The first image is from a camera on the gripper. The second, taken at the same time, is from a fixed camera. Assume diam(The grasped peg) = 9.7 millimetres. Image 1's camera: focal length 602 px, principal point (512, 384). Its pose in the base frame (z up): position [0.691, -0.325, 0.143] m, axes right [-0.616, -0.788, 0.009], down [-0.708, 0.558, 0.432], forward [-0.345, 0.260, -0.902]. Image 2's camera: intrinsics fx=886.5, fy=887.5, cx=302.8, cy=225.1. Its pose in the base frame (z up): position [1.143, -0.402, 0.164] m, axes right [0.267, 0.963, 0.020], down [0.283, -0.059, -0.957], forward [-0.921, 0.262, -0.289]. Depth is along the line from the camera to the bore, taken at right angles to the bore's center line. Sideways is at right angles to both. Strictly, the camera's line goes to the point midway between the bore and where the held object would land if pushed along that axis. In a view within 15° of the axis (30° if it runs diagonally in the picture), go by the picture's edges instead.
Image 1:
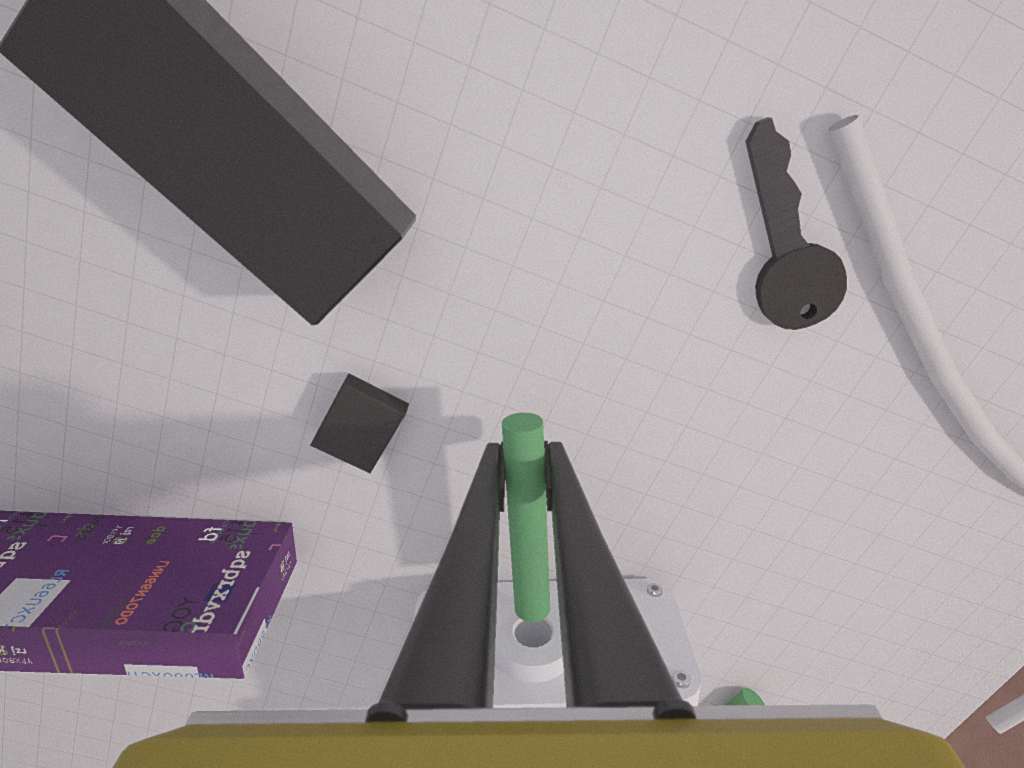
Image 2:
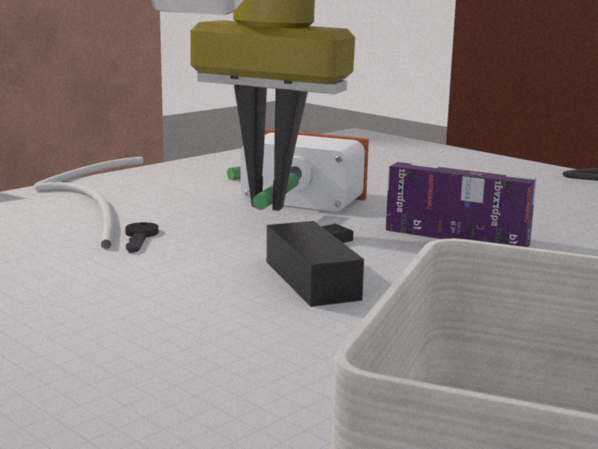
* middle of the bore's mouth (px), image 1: (533, 630)
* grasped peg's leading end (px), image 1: (532, 608)
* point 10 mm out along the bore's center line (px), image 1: (532, 602)
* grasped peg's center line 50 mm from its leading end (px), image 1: (523, 449)
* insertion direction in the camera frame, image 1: [0.03, 0.90, 0.43]
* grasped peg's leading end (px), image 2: (292, 180)
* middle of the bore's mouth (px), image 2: (294, 174)
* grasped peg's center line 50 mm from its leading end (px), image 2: (264, 199)
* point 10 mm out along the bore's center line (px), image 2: (289, 177)
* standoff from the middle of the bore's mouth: 4.7 mm
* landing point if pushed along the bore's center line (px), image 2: (294, 178)
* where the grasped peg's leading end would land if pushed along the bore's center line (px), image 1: (532, 620)
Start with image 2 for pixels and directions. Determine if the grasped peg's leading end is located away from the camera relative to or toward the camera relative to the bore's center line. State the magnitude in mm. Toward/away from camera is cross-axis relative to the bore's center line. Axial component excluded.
away, 1.8 mm
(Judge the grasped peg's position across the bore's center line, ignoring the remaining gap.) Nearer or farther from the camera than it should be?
farther
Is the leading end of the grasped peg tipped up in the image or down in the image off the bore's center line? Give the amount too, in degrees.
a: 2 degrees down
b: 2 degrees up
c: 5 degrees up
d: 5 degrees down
b
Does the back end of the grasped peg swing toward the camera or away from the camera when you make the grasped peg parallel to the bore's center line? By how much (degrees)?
away, 1 degree
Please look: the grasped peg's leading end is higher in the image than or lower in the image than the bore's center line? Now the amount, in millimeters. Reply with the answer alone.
lower, 2.7 mm
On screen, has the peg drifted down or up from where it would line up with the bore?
Down
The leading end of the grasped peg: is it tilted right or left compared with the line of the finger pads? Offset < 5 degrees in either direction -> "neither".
neither
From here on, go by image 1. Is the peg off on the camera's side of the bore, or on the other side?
the other side
